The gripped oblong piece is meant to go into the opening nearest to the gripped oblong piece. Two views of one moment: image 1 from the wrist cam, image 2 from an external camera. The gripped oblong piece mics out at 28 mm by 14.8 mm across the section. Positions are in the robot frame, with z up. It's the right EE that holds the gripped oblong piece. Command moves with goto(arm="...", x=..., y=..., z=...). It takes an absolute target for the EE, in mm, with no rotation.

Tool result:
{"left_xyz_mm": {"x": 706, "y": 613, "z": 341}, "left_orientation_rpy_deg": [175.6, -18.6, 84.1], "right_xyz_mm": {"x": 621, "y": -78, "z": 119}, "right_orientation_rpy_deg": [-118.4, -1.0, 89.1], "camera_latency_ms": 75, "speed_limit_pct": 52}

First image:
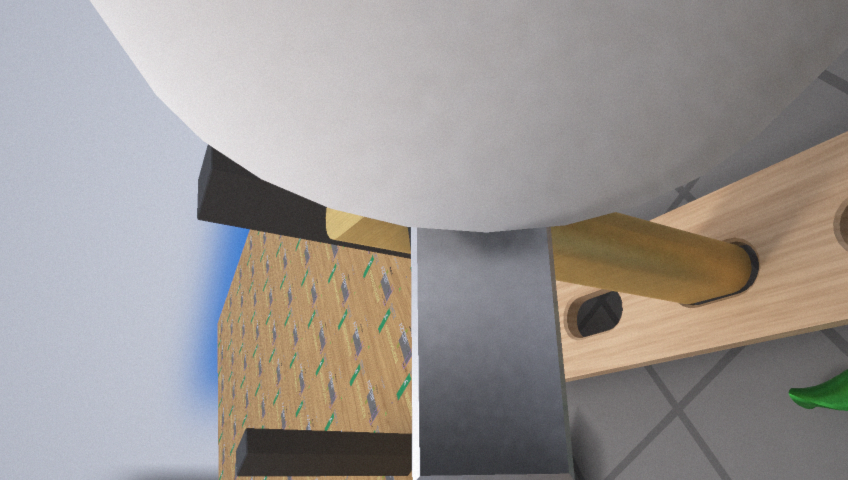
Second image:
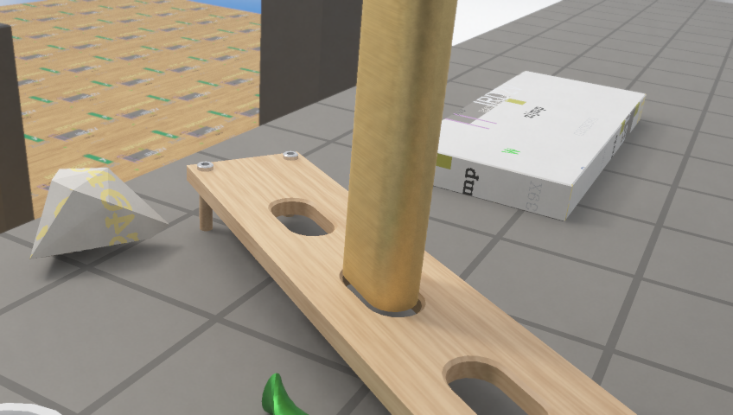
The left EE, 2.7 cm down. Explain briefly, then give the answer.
Now at {"x": 706, "y": 613, "z": 341}
Move by {"x": 0, "y": 0, "z": -27}
x: 706 + 0 = 706
y: 613 + 0 = 613
z: 341 - 27 = 314
=> goto(arm="left", x=706, y=613, z=314)
